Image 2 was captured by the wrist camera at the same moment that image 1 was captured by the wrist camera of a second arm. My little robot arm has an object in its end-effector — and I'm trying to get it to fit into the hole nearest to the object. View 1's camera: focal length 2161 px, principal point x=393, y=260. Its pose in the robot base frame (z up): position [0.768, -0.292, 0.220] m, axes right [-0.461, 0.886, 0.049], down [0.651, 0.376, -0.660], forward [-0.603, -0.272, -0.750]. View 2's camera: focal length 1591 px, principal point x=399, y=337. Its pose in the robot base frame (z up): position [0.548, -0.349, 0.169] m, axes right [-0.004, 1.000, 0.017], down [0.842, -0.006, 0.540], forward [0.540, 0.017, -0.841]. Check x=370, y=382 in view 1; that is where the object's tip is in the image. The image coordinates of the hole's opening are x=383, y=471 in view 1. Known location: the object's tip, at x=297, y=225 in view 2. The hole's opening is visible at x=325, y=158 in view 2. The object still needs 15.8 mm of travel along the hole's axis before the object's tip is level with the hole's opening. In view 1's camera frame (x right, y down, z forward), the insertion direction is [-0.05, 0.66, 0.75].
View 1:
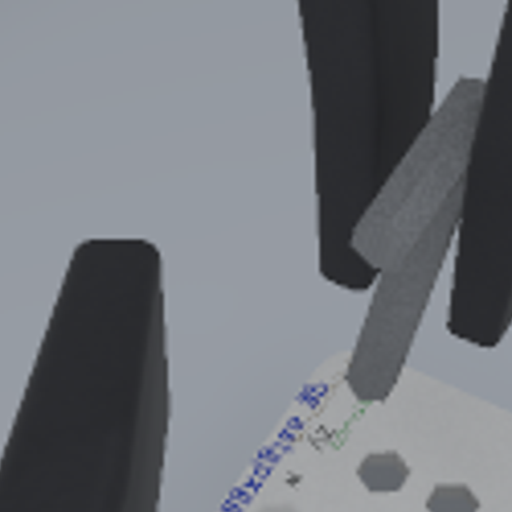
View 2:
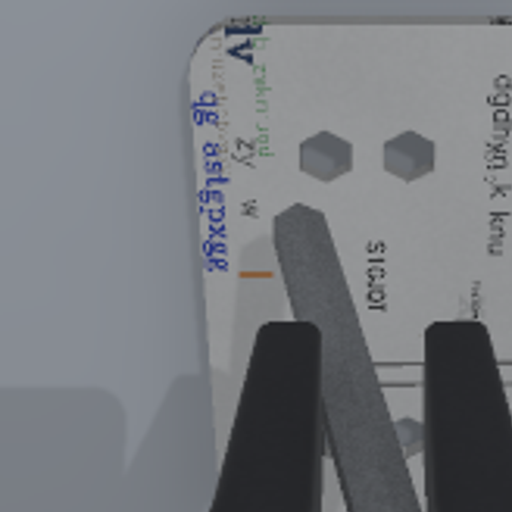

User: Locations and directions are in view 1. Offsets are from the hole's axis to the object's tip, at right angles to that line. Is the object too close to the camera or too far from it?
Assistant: Too far
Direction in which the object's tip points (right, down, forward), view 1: [-0.19, 0.53, 0.82]
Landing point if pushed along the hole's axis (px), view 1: x=364, y=463
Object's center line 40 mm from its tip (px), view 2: x=373, y=476
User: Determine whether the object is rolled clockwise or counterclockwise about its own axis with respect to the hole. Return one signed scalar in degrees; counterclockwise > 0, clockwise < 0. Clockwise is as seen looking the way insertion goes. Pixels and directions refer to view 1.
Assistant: 0
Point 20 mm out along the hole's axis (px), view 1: x=391, y=367
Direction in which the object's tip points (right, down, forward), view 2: [-0.21, -0.58, 0.79]
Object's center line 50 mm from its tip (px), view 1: x=463, y=127
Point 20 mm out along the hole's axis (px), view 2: x=320, y=245
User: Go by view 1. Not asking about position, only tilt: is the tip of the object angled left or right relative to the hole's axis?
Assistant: Left
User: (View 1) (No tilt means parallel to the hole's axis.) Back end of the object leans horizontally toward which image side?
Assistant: Right
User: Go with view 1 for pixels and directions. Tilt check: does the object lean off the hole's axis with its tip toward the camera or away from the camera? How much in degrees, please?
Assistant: Away, 8°
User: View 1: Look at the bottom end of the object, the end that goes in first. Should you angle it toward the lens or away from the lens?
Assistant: toward
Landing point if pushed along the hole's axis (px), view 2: x=303, y=158
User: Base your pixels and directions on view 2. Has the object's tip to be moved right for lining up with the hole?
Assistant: Yes
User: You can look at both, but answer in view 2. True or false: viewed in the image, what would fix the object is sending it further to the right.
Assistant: True
